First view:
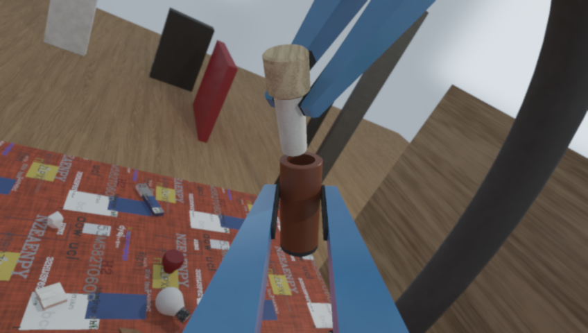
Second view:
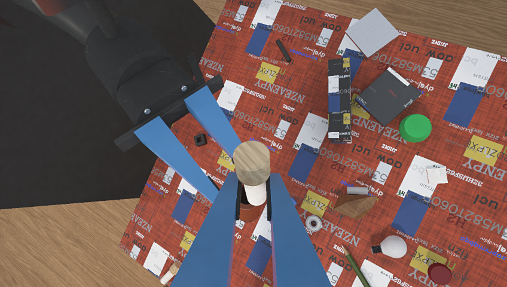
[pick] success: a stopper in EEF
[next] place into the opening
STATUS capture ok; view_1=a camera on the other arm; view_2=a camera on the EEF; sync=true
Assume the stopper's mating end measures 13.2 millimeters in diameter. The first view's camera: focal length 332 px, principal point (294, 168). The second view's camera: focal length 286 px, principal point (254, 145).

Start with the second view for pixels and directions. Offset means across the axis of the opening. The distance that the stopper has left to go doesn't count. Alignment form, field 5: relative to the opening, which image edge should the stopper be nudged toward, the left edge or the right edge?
Left edge
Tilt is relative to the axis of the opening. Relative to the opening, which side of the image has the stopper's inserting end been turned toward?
Right
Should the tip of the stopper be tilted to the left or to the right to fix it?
The tip should be tilted to the left.
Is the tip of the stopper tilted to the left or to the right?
The tip is tilted to the right.
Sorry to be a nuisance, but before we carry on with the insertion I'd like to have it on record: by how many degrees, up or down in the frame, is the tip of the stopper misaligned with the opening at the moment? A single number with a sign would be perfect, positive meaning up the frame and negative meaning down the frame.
-12.7°
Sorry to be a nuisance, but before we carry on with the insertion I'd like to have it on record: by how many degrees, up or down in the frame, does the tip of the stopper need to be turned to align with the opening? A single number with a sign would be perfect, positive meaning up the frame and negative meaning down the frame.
+12.7°
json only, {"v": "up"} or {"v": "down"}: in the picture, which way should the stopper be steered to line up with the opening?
{"v": "up"}
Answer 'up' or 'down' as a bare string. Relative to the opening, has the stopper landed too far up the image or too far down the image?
down
